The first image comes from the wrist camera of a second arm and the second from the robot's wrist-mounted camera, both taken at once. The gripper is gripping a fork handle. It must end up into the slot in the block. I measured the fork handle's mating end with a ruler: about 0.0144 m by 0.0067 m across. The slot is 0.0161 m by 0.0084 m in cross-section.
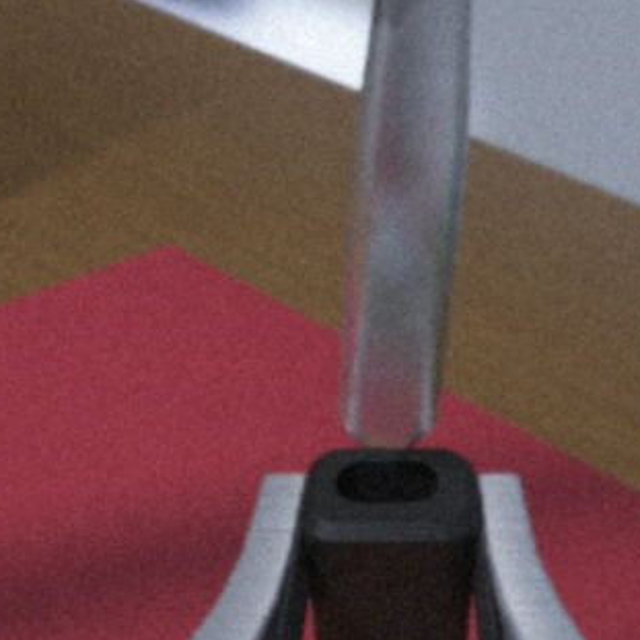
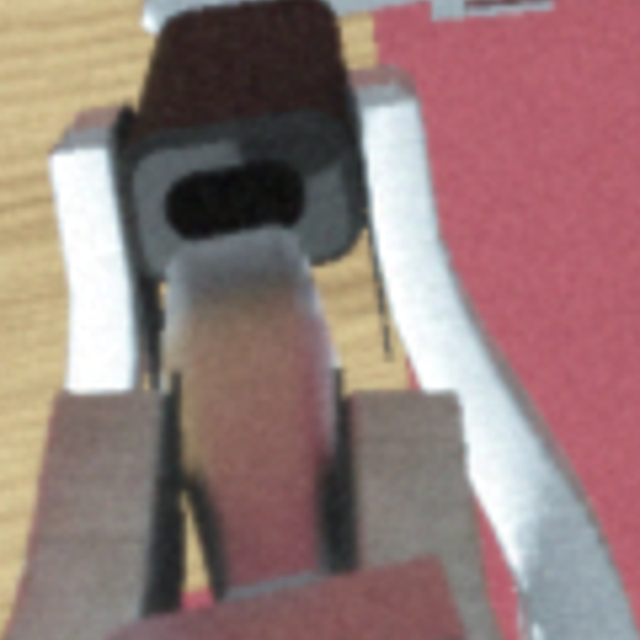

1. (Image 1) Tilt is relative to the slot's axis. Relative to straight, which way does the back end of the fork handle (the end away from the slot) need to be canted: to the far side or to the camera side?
Camera side

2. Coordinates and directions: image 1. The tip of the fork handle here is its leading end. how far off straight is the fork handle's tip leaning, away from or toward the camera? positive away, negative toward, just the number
-10°

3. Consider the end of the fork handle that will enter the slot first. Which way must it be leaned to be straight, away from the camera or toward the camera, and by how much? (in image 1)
Away from the camera, 10°

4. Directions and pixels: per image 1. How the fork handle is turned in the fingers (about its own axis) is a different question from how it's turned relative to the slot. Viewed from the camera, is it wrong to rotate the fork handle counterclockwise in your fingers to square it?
Yes

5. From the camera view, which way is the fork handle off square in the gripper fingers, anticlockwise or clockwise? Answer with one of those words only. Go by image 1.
anticlockwise

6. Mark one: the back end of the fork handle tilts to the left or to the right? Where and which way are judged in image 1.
right

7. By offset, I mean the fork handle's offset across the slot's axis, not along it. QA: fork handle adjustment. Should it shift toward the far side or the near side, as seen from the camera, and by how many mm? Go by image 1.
Far side, 2 mm

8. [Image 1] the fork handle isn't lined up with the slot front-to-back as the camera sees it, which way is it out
forward, toward the camera

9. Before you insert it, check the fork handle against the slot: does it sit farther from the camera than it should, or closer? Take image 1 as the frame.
Closer
